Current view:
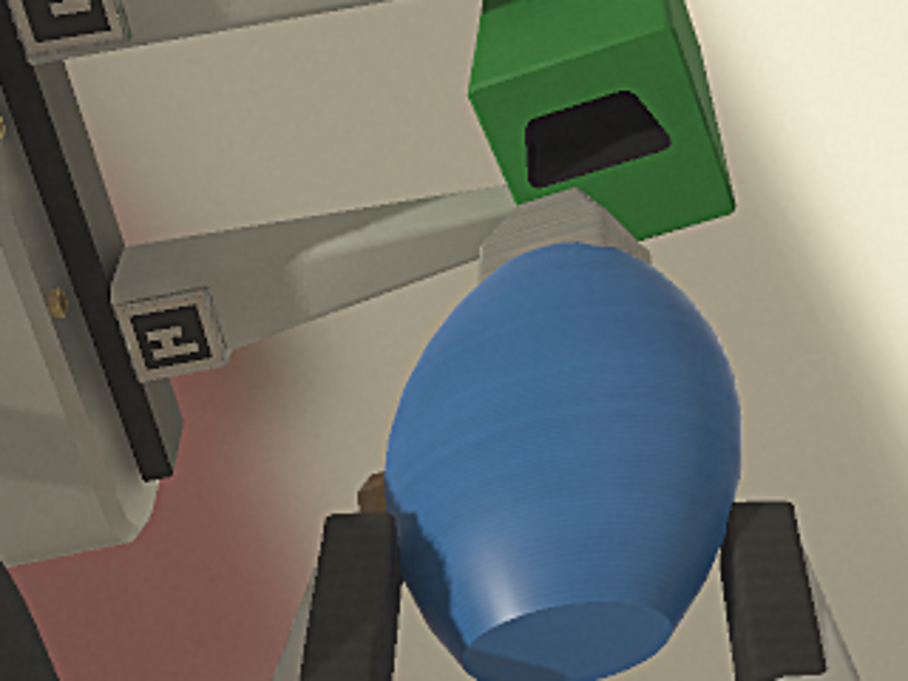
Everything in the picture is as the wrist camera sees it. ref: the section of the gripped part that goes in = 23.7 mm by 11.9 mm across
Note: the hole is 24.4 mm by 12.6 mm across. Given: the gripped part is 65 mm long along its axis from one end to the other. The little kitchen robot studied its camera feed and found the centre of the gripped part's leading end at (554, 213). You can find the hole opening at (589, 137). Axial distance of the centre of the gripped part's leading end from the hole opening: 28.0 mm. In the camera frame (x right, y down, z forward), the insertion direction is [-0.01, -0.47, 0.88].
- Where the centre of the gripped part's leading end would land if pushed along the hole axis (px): (556, 119)

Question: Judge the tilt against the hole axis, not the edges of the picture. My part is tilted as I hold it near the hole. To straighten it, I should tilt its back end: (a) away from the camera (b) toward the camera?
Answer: b

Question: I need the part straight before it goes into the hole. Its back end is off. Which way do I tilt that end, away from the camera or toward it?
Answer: Toward the camera.

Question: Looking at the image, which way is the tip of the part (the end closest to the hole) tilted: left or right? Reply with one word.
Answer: left

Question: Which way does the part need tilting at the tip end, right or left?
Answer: Right

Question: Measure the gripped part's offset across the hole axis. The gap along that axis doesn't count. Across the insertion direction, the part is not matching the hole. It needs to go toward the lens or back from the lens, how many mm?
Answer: Back from the lens, 3.4 mm.

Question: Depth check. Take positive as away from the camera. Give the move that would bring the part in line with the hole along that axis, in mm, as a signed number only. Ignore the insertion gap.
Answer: +3.4

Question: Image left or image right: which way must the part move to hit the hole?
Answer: Image right

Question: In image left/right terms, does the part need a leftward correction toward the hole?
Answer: No
